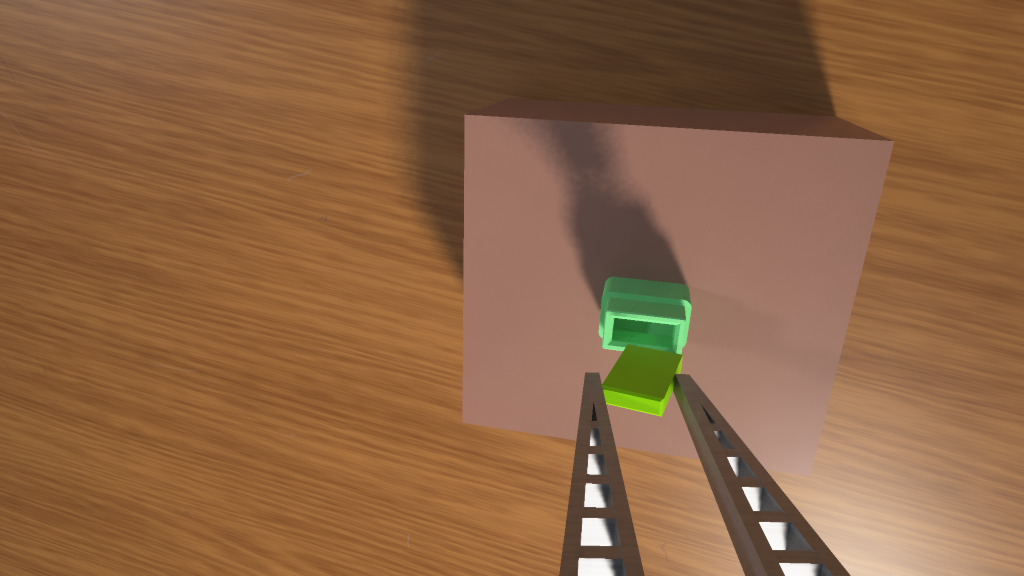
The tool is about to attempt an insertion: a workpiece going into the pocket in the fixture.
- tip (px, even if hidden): (654, 356)
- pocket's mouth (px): (643, 334)
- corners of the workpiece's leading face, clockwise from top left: (630, 345), (680, 355), (679, 367), (629, 357)
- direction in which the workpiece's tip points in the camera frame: [0.41, -0.32, 0.86]
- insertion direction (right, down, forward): [0.21, -0.35, 0.91]
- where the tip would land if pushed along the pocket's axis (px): (654, 342)
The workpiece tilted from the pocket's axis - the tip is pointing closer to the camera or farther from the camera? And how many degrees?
1° farther
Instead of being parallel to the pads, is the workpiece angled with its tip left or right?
right
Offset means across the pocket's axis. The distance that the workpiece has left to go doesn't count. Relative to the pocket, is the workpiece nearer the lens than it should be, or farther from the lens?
Farther
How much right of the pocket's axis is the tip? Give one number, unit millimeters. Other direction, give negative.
3.7
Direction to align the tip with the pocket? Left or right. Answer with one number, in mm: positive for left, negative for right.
3.7
